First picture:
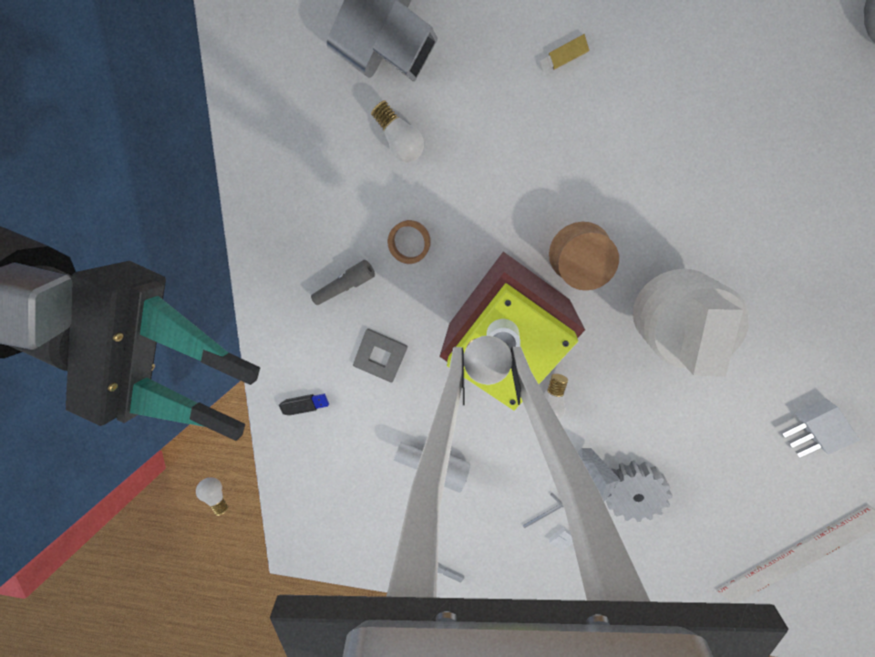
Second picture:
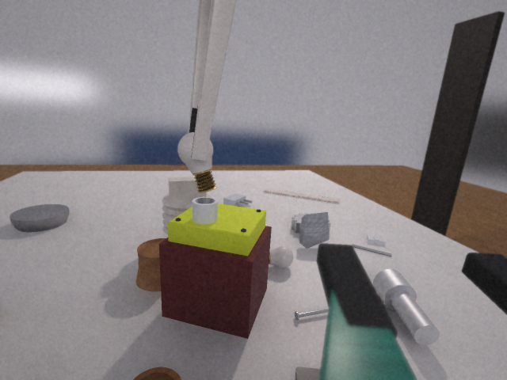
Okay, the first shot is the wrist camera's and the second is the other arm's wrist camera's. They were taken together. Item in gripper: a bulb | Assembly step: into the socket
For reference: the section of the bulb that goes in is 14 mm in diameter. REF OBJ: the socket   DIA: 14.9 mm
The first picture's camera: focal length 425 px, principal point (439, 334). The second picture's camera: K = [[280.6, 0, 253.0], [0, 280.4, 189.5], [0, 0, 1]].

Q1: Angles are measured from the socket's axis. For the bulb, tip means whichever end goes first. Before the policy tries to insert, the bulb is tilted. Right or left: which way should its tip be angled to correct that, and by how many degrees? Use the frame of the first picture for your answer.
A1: Right, 11 degrees
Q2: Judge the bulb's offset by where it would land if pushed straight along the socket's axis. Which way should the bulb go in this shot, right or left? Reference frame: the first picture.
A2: It should go right.
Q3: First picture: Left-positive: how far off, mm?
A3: 14 mm
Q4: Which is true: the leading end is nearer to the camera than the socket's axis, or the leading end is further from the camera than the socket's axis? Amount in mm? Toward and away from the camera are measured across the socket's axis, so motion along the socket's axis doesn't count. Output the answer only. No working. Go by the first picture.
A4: 1 mm nearer
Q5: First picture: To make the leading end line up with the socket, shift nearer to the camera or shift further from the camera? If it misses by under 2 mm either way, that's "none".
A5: none
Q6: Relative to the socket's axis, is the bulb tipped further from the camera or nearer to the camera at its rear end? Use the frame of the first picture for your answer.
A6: nearer
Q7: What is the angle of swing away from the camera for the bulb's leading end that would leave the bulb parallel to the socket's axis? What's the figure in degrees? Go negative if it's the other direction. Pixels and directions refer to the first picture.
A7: -15
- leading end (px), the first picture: (477, 350)
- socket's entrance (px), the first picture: (503, 343)
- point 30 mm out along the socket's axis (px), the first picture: (503, 367)
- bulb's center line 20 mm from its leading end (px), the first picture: (484, 356)
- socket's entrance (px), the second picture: (205, 200)
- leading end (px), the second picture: (207, 190)
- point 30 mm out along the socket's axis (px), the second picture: (205, 161)
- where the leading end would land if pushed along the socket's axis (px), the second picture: (207, 206)
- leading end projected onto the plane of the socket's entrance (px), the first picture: (478, 341)
